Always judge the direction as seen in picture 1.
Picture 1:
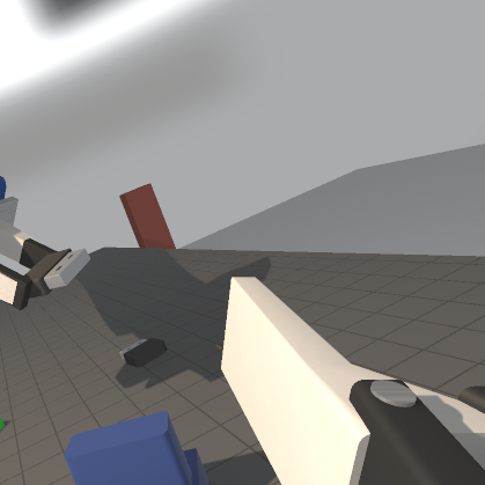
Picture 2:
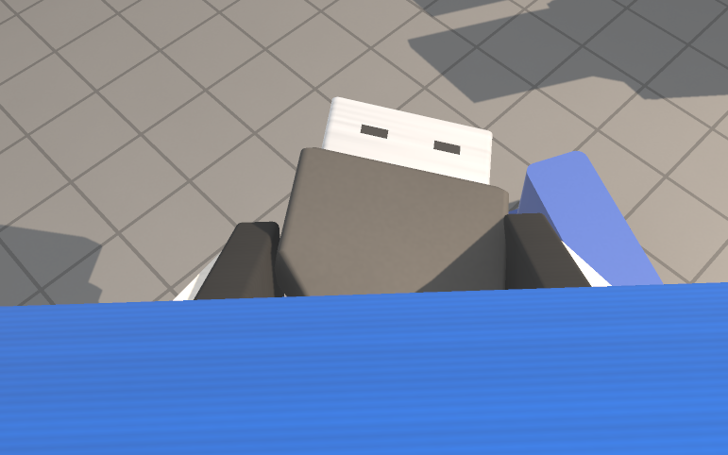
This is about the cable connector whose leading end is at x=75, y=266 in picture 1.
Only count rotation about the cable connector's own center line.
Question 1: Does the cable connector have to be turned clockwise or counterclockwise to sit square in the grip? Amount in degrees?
clockwise, 12°
